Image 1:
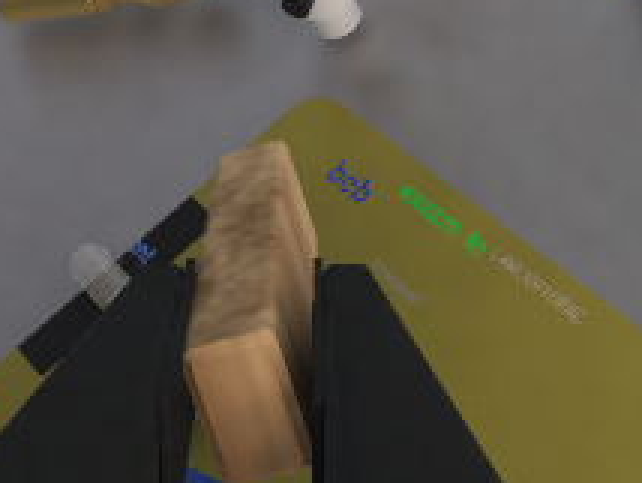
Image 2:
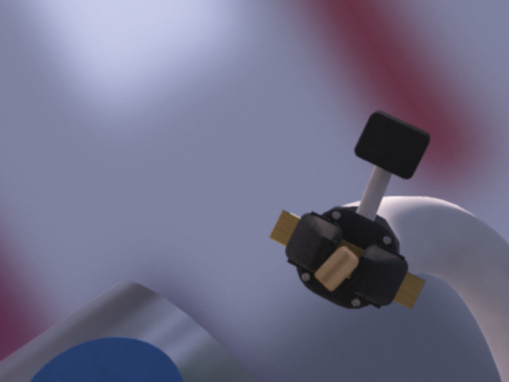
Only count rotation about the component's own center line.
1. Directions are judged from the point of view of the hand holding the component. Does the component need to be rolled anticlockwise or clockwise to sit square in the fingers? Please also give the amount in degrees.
17° clockwise
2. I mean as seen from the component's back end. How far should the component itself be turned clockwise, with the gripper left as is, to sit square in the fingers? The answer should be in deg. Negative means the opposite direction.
17
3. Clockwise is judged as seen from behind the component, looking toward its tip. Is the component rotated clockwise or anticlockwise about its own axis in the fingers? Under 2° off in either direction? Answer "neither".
anticlockwise
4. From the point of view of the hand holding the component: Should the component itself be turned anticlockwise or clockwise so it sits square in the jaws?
clockwise
